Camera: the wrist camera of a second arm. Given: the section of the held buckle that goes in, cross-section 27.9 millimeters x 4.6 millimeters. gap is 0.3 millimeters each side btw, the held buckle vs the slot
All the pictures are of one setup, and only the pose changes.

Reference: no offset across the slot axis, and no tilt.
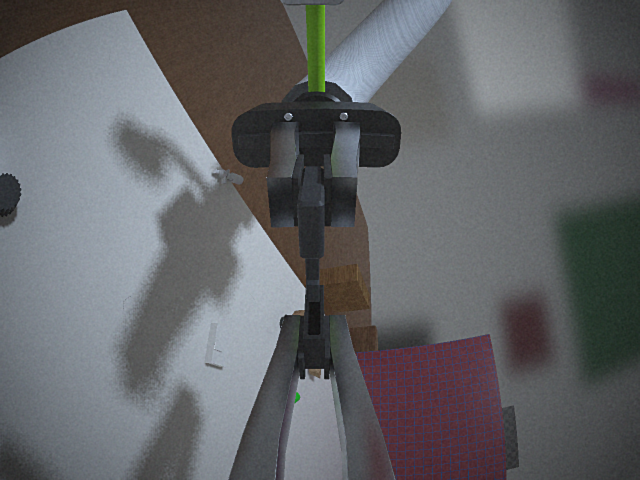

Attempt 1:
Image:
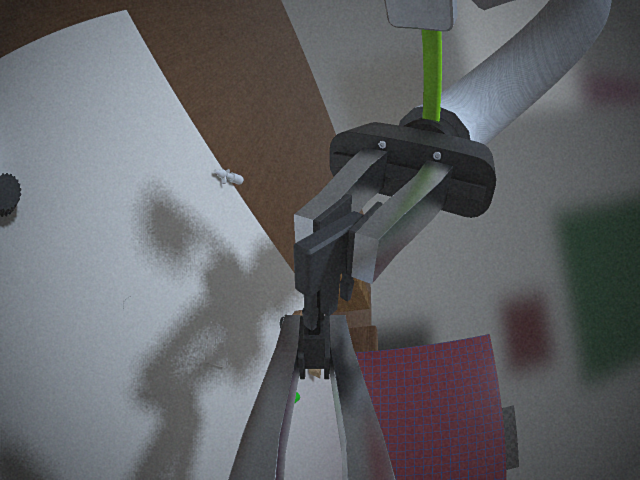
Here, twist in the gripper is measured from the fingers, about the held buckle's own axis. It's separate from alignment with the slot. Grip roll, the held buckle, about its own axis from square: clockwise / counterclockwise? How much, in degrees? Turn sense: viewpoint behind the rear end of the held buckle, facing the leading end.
clockwise, 12 deg

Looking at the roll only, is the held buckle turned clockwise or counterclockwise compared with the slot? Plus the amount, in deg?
clockwise, 43 deg

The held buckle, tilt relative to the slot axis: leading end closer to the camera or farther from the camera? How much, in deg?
0 deg

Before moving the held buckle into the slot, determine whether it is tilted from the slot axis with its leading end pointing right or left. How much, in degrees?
left, 1 deg
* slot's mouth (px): [314, 309]
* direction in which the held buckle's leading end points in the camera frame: [-0.02, 0.83, 0.56]

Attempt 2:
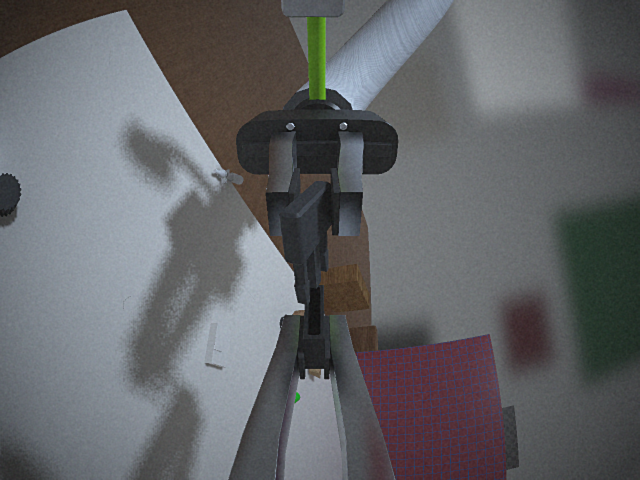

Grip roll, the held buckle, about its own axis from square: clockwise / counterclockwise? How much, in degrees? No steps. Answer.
clockwise, 21 deg

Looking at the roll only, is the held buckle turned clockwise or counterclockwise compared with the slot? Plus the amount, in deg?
clockwise, 21 deg

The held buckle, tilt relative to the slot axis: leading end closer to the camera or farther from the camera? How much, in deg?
closer, 2 deg

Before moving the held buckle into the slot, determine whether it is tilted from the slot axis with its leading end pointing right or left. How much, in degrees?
right, 2 deg
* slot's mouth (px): [314, 309]
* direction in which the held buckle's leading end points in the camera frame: [0.04, 0.85, 0.52]

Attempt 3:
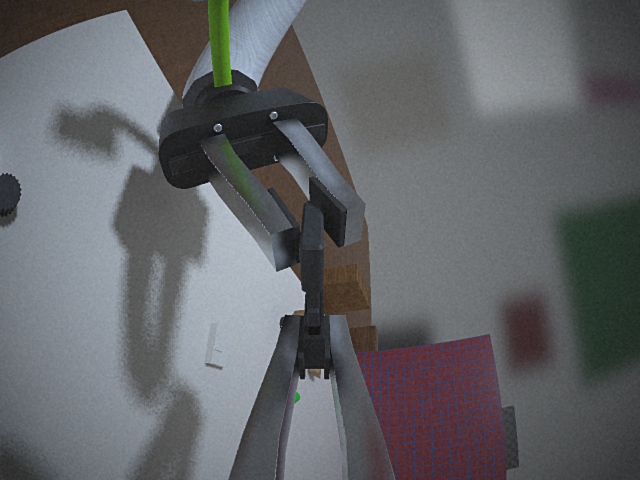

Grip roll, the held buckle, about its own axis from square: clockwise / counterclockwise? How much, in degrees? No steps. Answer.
clockwise, 27 deg

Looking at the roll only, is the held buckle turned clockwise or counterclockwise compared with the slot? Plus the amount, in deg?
0 deg

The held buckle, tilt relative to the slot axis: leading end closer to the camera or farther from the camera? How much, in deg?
0 deg

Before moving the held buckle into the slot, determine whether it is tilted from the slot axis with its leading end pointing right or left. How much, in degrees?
0 deg
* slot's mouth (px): [314, 309]
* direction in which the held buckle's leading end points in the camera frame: [0.00, 0.83, 0.56]

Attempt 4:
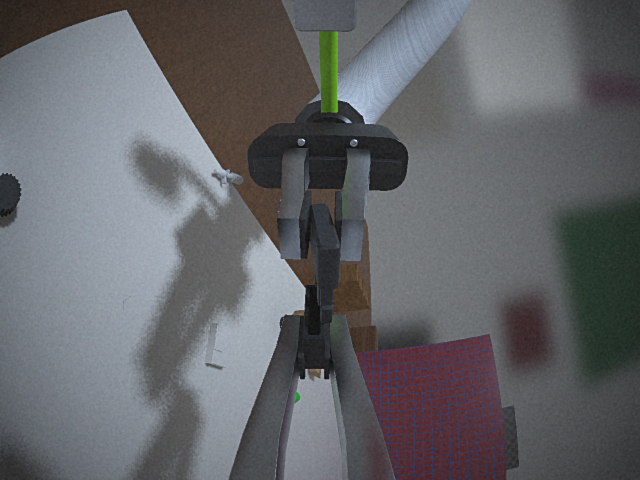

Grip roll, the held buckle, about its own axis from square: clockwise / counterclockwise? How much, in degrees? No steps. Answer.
counterclockwise, 10 deg

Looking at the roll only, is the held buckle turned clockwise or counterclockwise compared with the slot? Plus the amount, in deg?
counterclockwise, 7 deg

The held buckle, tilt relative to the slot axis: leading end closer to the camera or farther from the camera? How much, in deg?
0 deg

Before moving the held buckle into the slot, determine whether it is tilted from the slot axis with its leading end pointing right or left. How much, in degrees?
0 deg
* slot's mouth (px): [314, 309]
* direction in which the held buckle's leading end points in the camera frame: [0.00, 0.84, 0.55]

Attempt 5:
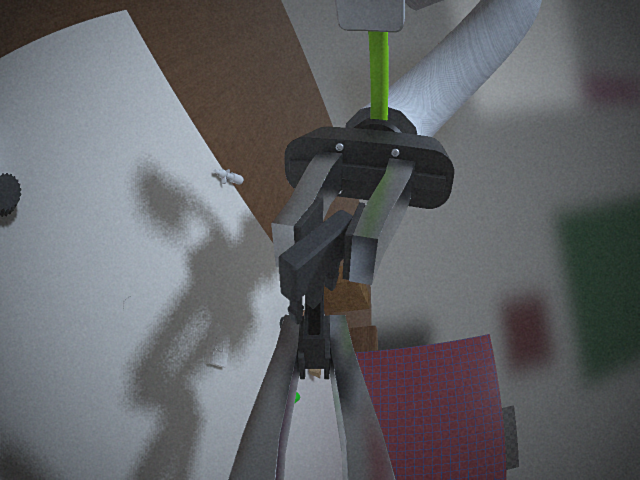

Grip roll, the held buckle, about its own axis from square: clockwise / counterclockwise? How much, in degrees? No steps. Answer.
clockwise, 23 deg

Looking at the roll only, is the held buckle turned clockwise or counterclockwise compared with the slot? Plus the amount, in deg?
clockwise, 39 deg

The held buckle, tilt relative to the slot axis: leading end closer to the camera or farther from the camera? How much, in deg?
farther, 13 deg

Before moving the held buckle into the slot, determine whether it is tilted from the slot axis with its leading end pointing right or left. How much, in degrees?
left, 4 deg
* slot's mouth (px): [314, 309]
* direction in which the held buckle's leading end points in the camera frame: [-0.07, 0.69, 0.72]

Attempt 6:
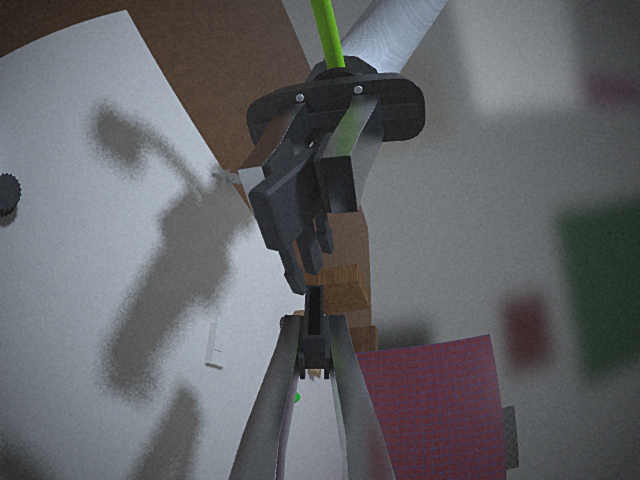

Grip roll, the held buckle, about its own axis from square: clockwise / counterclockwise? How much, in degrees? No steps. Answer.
clockwise, 18 deg

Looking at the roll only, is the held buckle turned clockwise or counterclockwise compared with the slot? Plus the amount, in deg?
clockwise, 28 deg

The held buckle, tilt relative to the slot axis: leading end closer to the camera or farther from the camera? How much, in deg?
farther, 3 deg

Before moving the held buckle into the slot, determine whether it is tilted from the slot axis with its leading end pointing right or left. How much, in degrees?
right, 10 deg
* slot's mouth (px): [314, 309]
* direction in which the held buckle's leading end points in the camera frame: [0.18, 0.79, 0.59]

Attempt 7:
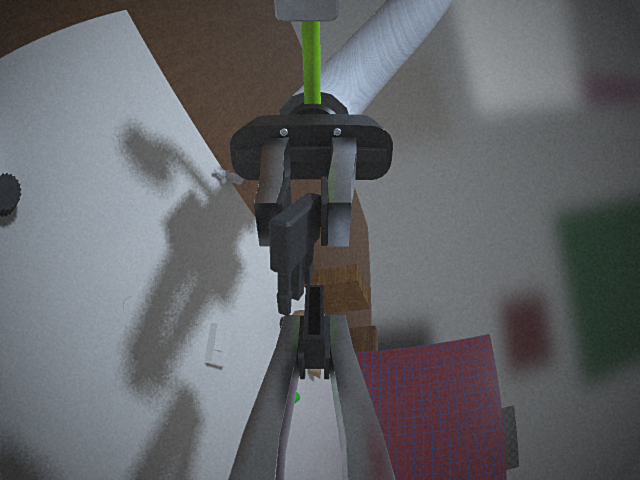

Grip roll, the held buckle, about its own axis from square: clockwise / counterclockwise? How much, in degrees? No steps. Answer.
clockwise, 20 deg

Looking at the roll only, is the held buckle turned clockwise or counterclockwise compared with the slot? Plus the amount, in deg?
clockwise, 21 deg

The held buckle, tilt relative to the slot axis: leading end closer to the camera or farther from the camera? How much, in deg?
closer, 5 deg

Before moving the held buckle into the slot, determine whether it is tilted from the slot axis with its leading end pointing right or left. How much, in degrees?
left, 4 deg
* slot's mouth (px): [314, 309]
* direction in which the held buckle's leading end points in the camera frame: [-0.07, 0.88, 0.47]
